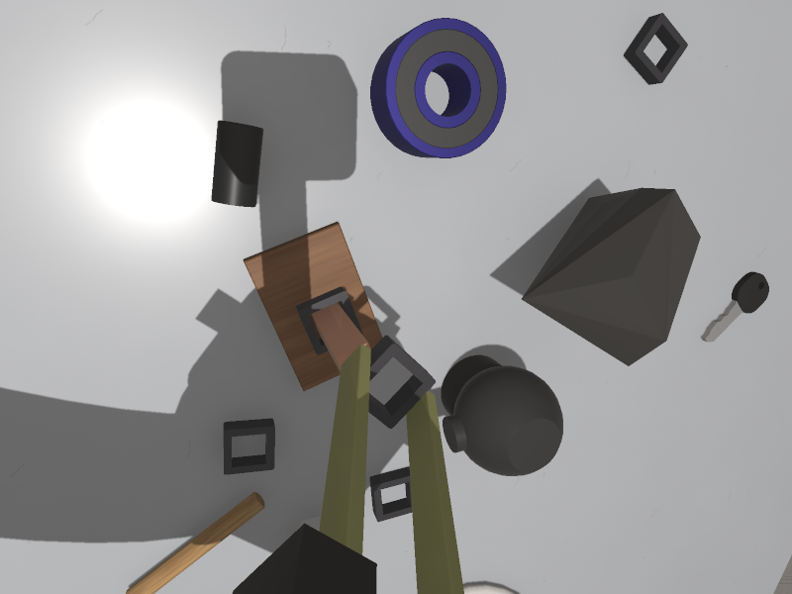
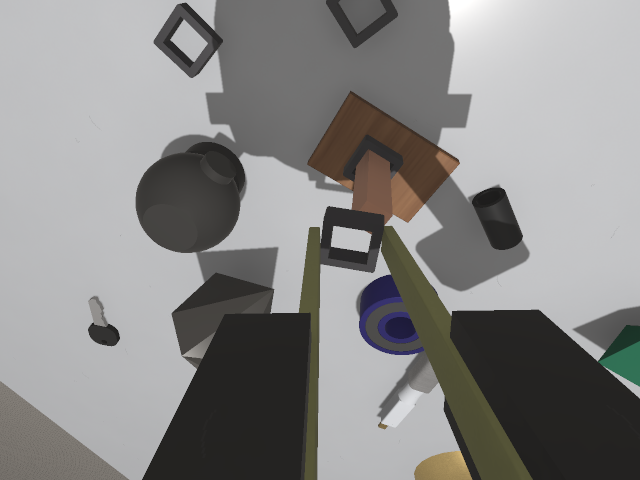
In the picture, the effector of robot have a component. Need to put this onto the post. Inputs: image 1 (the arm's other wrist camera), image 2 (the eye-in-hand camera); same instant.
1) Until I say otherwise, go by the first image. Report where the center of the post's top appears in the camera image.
(358,365)
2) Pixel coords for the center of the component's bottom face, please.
(384,376)
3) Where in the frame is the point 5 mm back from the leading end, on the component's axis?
(390,384)
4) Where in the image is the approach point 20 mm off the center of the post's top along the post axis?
(376,393)
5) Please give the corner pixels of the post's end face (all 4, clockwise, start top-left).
(335,357), (368,342), (379,372), (348,387)
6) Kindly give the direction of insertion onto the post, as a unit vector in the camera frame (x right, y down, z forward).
[-0.31, -0.26, 0.92]
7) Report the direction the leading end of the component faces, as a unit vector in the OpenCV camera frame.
[-0.32, -0.29, 0.90]
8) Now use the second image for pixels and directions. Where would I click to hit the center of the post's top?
(371,219)
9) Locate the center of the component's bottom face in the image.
(351,234)
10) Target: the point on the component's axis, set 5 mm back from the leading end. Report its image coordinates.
(350,242)
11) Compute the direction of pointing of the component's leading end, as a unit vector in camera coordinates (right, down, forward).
[0.15, -0.55, 0.82]
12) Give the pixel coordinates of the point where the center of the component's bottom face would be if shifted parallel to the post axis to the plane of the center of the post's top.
(352,224)
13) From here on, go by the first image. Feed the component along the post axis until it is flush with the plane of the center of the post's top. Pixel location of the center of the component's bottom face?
(379,368)
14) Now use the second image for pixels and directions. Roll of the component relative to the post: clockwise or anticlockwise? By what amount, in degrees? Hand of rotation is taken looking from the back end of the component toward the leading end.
25 degrees anticlockwise
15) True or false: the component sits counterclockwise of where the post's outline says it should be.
True.
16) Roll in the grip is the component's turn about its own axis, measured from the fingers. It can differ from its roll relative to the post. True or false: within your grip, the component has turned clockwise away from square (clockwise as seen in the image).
True
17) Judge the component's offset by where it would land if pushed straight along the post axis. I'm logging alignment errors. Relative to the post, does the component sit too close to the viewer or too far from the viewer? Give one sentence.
It sits too far from the viewer.
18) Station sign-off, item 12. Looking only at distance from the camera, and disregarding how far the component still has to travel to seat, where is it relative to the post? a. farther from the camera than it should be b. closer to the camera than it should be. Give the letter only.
a
